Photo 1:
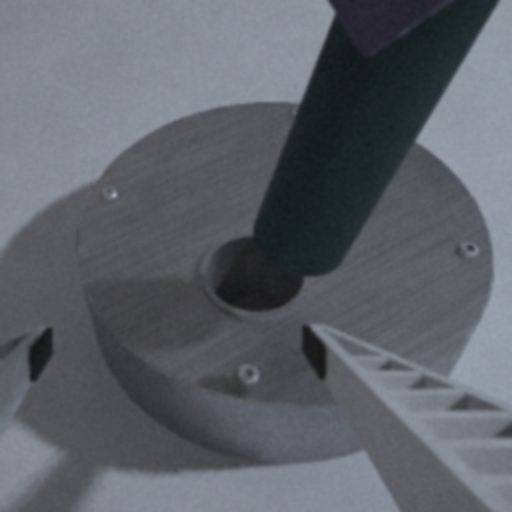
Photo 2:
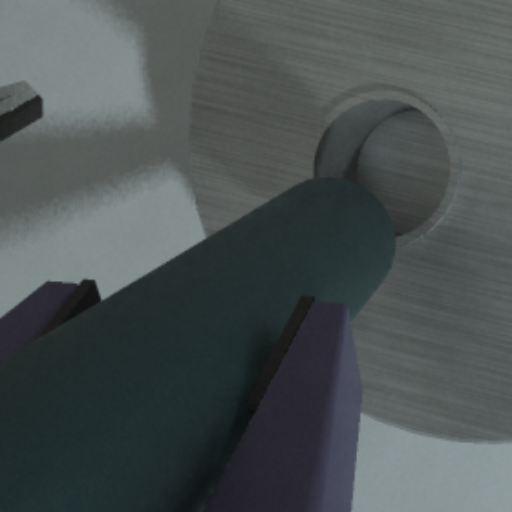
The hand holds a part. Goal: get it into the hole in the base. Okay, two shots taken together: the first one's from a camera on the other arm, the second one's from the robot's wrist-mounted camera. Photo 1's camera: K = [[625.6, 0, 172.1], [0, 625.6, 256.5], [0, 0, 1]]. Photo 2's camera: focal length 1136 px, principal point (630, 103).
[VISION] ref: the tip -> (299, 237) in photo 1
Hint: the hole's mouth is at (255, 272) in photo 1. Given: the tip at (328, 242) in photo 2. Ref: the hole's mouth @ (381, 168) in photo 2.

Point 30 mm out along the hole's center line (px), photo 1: (260, 199)
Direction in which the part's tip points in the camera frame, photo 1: [-0.15, 0.61, 0.78]
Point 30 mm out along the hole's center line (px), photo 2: (330, 163)
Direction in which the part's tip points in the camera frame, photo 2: [-0.03, -0.09, 1.00]
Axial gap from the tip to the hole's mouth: 27 mm
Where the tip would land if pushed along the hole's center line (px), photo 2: (374, 238)
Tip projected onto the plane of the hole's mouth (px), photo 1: (290, 301)
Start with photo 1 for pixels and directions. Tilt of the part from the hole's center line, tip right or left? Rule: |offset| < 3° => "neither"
Left
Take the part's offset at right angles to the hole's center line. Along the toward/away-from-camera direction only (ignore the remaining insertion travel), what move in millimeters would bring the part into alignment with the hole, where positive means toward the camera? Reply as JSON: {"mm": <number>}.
{"mm": -9}
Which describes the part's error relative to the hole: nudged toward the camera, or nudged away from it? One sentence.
It's nudged toward the camera.
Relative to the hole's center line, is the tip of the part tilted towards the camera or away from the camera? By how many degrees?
Away, 0.7°
